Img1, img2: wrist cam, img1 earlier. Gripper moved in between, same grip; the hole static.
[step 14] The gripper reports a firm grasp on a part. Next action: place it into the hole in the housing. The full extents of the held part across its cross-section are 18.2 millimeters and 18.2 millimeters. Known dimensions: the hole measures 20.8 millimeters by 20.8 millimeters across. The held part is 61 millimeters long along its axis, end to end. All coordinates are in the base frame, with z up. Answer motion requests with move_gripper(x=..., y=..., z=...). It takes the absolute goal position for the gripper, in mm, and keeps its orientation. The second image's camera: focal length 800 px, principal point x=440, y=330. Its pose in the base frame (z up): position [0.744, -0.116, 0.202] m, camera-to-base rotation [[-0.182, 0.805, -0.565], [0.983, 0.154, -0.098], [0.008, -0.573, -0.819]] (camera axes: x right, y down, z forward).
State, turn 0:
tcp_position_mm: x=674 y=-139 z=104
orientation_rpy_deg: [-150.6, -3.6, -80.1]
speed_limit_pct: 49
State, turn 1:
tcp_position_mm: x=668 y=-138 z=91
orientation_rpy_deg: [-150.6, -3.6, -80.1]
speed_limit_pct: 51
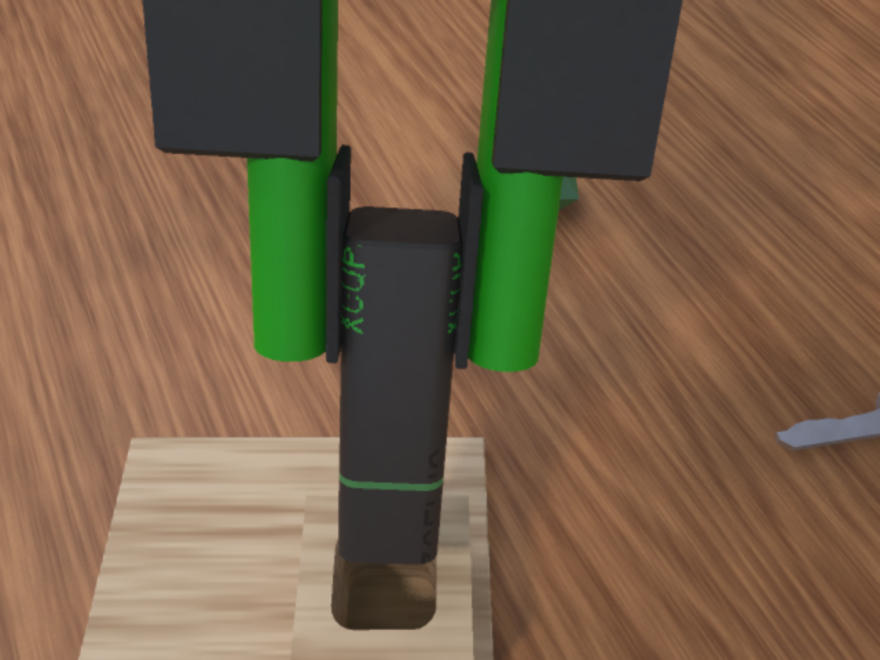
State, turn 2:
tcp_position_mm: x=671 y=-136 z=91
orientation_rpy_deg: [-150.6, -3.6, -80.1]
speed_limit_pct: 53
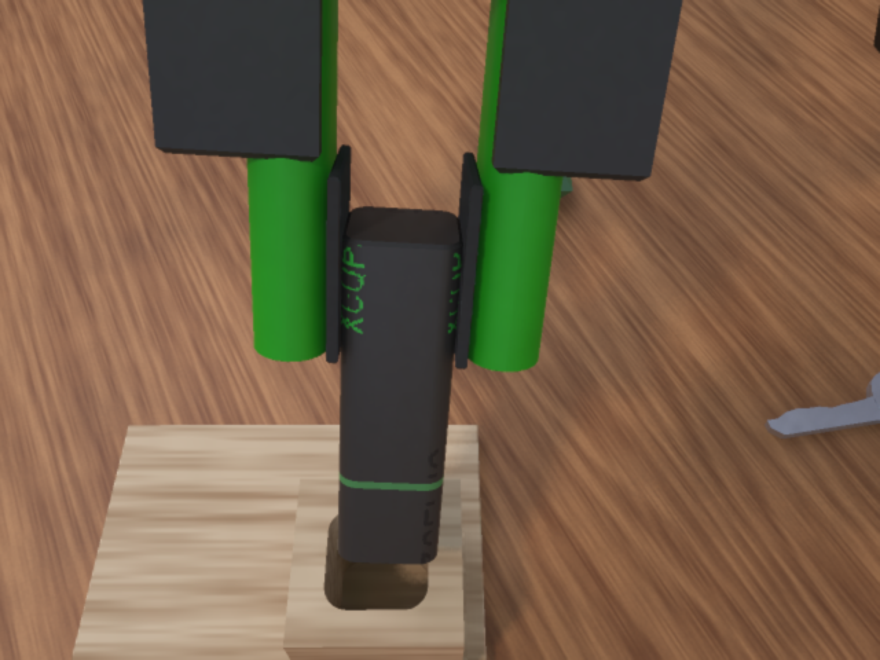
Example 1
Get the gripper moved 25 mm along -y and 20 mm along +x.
move_gripper(x=691, y=-161, z=91)

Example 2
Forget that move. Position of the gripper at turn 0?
x=674 y=-139 z=104

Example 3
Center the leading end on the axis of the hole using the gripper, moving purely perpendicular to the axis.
move_gripper(x=672, y=-139, z=91)
